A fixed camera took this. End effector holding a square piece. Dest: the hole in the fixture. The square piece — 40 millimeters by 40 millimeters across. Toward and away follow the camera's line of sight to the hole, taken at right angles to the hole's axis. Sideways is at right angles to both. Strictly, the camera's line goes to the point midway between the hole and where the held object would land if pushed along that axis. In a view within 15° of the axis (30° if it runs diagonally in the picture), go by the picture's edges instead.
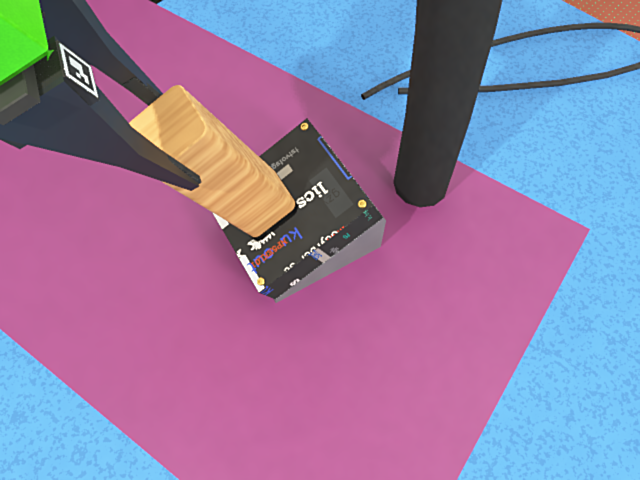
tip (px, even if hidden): (262, 202)
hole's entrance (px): (264, 206)
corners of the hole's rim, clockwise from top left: (230, 203), (272, 169), (299, 209), (255, 244)
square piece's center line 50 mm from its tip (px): (228, 176)
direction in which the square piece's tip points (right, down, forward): [0.35, 0.27, 0.90]
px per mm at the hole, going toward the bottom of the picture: 1.4
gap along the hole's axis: 5.6 mm
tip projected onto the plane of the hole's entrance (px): (266, 205)
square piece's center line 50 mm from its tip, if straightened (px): (228, 177)

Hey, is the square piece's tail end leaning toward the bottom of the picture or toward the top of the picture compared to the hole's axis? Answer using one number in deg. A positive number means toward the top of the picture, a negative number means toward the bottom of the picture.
0

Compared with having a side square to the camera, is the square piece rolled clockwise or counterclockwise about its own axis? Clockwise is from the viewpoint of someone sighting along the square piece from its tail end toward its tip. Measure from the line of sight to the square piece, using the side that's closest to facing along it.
clockwise

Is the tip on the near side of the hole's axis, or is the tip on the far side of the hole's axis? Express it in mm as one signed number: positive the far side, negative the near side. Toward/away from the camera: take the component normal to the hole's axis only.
-0.7

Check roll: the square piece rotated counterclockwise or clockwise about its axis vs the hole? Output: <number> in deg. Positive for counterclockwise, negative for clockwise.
0

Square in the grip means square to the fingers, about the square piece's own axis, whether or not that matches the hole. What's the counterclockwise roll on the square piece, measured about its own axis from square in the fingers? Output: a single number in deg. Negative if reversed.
12
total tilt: 0°
